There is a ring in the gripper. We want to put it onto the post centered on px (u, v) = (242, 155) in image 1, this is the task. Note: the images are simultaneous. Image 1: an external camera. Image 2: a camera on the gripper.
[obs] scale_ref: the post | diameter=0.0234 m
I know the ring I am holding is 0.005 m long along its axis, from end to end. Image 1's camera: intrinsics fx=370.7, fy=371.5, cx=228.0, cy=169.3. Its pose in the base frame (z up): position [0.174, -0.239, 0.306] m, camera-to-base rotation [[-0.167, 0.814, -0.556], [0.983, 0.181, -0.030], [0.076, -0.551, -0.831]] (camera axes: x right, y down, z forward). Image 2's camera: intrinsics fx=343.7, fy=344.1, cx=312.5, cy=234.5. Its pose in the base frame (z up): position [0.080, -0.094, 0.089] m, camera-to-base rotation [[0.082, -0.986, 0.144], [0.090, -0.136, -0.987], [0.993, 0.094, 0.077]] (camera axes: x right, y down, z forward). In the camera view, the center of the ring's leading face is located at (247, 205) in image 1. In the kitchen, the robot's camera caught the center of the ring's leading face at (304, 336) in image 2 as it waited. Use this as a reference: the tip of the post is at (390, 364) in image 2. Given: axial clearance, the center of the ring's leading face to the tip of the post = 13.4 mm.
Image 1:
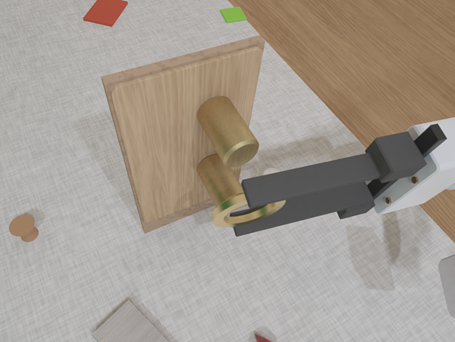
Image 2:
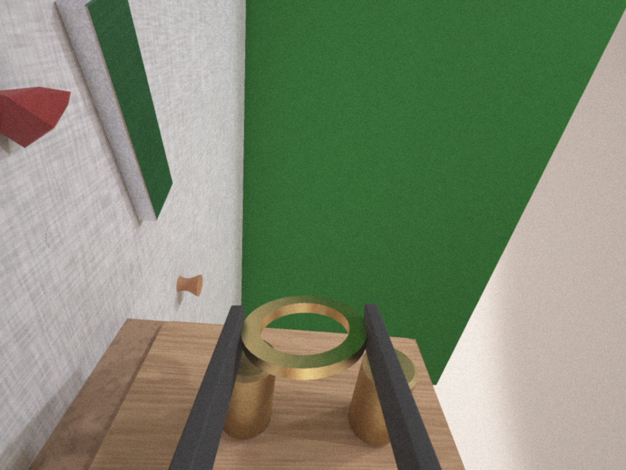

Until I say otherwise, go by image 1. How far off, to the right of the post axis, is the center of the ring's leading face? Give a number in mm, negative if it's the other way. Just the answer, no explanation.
-12.9
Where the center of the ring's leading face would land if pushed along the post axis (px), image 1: (237, 189)

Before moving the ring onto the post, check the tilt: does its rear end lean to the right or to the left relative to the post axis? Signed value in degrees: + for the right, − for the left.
-11

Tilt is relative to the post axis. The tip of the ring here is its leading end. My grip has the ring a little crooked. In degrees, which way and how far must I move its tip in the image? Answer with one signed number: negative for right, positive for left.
11°
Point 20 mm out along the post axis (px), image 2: (402, 328)
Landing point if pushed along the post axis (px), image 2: (300, 360)
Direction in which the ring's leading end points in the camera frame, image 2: [0.00, 0.95, 0.32]

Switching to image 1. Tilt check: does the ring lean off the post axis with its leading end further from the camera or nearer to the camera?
Nearer

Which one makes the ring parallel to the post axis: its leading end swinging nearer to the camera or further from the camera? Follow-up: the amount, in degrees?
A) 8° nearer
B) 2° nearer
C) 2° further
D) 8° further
C
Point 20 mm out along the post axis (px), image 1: (259, 183)

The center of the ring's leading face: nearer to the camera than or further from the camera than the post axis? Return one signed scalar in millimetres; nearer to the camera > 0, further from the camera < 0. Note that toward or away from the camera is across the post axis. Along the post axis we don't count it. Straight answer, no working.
-35.1

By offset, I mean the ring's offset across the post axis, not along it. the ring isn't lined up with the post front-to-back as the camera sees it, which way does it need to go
forward, toward the camera

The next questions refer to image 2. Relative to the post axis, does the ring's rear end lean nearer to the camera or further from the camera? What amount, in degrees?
Further, 8°

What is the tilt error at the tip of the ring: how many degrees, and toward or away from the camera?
8° toward the camera

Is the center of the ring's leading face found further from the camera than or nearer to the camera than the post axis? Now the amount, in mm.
Nearer, 11.5 mm

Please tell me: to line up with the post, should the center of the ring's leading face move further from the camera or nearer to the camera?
Further
